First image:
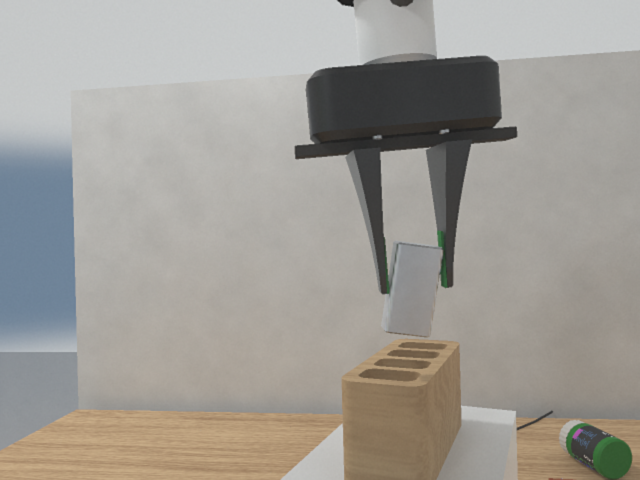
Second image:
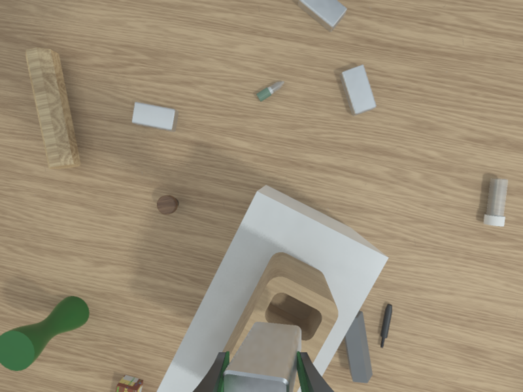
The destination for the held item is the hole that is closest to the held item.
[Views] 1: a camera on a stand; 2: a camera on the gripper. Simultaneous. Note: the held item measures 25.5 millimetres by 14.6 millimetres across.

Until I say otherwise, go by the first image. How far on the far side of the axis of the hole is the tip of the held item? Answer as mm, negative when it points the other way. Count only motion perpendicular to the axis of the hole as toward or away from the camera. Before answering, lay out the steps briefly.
The first image: tip at [405, 332], hole at [389, 374]
The second image: tip at [277, 336], hole at [293, 316]
Let g be the gap along the axis, d the offset away from the first image's camera, and s the offset to the right in the first image
s ≈ 9.1 mm
In the first image it looks 22.6 mm out along the axis: 0.97 g + 0.25 d = 22.6
In the second image it looks 9.5 mm out along the axis: 0.44 g + 0.87 d - 0.24 s = 9.5
Solving: g = 22.8 mm, d = 1.9 mm
=> 1.9
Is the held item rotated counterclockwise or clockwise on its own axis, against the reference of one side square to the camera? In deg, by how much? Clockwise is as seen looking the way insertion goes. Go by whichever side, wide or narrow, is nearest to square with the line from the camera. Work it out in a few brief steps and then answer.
Across its tip, its midline runs from [384, 329] to [426, 334]
Square to the camera, that would run from [383, 328] to [426, 336]
So it's rolled about 14° counterclockwise
=> Counterclockwise, 14 degrees
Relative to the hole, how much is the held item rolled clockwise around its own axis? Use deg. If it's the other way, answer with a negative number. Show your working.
Across its tip, its midline runs from [384, 329] to [426, 334]
Matched to the hole, that would run from [384, 327] to [426, 337]
So it's rolled about 27° counterclockwise
=> -27
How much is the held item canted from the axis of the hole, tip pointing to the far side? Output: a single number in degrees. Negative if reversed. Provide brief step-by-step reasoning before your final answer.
If it were straight, the held item would be seen about 80° from end-on
It's seen about 77° from end-on
Its tail end leans 80 - 77 = 3° to the near side, so its tip points to the far side
=> 3
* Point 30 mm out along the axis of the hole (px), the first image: [388, 319]
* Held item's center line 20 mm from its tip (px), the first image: [410, 296]
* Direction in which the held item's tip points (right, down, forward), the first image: [-0.13, 0.99, 0.08]
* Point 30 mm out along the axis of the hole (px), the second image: [295, 345]
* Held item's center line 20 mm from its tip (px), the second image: [269, 355]
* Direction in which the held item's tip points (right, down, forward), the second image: [0.22, 0.02, 0.97]
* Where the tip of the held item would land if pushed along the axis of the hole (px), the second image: [277, 316]
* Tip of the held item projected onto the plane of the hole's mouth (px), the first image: [406, 373]
